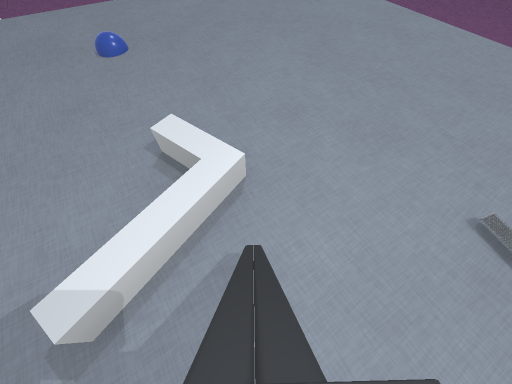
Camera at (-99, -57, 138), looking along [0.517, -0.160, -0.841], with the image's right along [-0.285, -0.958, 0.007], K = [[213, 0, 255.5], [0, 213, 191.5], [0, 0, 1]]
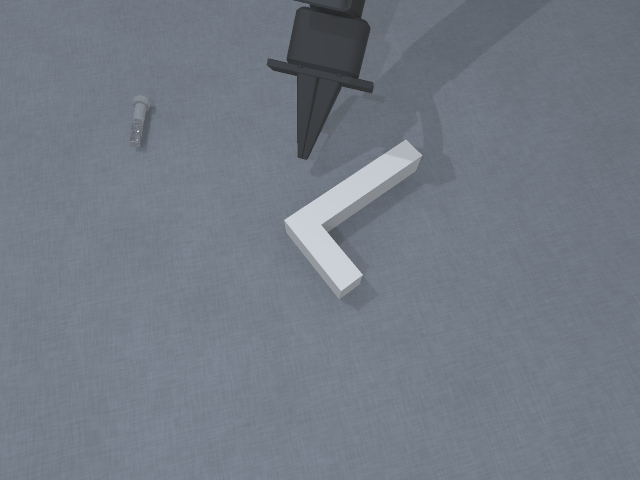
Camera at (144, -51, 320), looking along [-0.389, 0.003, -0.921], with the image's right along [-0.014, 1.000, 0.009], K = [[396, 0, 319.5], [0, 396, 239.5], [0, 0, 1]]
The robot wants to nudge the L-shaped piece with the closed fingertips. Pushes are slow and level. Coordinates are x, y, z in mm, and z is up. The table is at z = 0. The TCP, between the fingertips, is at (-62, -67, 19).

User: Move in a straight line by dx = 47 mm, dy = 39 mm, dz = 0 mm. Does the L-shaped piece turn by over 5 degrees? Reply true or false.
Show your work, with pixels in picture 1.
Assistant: The push goes from (253, 247) to (176, 196).
In picture 1, it goes mostly left.
The center of mass is at (175, 198). Projected to the push's height, it's at (172, 193).
The push's line passes through the center of mass.
Pushing left, through the center of mass, slides it with almost no turn.
Answer: false

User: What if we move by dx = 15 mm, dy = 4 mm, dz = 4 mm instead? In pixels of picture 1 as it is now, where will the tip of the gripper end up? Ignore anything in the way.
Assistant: (240, 223)

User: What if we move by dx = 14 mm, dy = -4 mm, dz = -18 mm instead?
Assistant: (253, 234)

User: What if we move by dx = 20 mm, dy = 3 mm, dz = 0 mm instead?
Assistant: (240, 218)

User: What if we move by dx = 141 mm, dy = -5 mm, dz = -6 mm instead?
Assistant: (216, 107)

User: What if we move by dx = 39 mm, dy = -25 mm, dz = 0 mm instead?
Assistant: (272, 184)
